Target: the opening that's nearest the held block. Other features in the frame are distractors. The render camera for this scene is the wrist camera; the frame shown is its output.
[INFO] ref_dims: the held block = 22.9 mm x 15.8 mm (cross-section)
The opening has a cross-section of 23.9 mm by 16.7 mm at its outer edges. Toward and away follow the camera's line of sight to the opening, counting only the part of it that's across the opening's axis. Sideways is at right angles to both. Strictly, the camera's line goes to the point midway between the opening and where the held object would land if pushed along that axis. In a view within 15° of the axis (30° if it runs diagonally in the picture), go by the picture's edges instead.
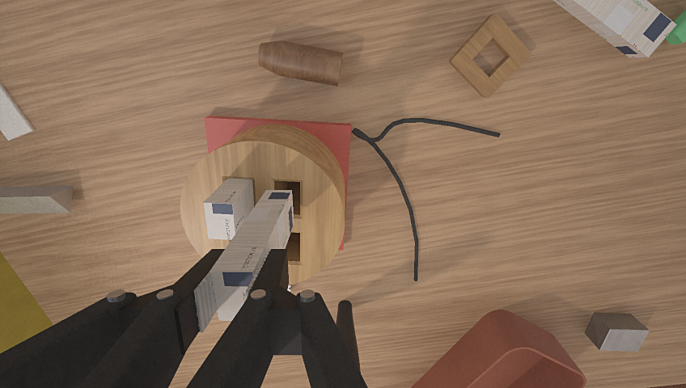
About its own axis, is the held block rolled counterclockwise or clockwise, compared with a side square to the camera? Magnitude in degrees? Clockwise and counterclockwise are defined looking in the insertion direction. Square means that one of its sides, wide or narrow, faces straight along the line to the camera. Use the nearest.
counterclockwise, 28 deg
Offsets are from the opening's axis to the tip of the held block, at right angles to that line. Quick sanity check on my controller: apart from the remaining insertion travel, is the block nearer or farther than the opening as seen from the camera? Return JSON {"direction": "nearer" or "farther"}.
{"direction": "farther"}
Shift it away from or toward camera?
Toward
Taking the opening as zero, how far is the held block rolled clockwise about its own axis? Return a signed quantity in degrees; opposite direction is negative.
-3
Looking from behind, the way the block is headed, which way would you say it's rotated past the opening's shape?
Counterclockwise.
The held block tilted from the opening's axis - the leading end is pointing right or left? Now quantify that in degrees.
right, 1 deg
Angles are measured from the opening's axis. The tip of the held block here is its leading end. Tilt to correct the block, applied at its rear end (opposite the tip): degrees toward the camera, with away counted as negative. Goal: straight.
-2°
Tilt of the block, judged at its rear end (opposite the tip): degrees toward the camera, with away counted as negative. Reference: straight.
2°
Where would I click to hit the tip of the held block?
(280, 206)
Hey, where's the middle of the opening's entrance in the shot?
(286, 199)
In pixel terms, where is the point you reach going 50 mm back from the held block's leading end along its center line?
(259, 248)
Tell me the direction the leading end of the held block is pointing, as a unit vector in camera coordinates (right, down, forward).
[0.01, -0.36, 0.93]
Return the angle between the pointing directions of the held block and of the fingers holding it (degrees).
6 deg
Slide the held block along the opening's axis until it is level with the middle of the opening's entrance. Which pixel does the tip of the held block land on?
(283, 200)
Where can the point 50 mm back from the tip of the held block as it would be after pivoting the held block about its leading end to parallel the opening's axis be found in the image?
(260, 251)
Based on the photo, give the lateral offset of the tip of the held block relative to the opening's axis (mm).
2.3 mm
